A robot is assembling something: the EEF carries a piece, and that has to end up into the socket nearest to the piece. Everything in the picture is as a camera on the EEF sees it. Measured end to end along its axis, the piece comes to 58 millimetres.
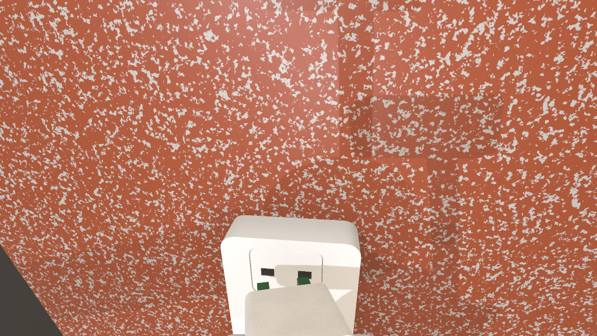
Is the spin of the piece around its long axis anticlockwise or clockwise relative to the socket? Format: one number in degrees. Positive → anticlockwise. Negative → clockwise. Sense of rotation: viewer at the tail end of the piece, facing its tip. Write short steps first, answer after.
Across its tip, its midline runs from (257, 286) to (307, 279)
Matched to the socket, that would run from (257, 285) to (307, 280)
So it's rolled about 1° anticlockwise
=> 1
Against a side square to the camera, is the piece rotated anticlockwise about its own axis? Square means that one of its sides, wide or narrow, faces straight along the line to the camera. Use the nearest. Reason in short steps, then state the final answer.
Across its tip, its midline runs from (257, 286) to (307, 279)
Square to the camera, that would run from (257, 291) to (307, 275)
So it's rolled about 11° clockwise
=> no
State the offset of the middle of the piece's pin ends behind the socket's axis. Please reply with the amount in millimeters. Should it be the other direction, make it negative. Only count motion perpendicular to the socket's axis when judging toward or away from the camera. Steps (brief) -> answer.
Tip at (282, 283), socket at (286, 273)
Gap along the axis ≈ 9.6 mm
Pushed straight in, it lands at (285, 270)
Its miss has a component of 3.1 px toward the viewer
Scale that way ≈ 1.29 px/mm
Offset = 3.1 / 1.29 = 2.4 mm
=> -2.4
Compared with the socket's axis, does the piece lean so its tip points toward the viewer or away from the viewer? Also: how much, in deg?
21° away
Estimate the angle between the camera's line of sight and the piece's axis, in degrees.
28
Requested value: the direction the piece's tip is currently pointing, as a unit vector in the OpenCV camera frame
[-0.18, -0.09, 0.98]
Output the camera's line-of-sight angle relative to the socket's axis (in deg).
45
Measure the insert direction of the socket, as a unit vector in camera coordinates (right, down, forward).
[0.11, -0.40, 0.91]
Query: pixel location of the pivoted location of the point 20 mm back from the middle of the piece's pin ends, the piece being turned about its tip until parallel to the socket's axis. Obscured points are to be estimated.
(276, 314)
